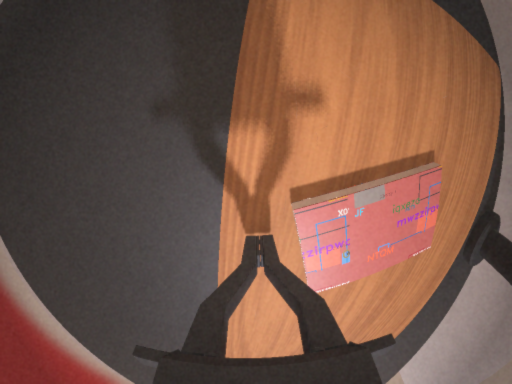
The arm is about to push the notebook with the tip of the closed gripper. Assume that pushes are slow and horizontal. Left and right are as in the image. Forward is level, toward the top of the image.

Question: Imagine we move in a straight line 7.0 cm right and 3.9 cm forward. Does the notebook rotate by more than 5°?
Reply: Yes.

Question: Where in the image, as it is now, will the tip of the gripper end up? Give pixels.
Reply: (357, 191)

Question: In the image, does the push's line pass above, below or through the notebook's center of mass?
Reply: Above it

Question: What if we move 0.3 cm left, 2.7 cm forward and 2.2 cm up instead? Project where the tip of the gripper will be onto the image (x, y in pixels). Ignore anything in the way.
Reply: (255, 225)

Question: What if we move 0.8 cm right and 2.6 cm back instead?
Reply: (269, 267)
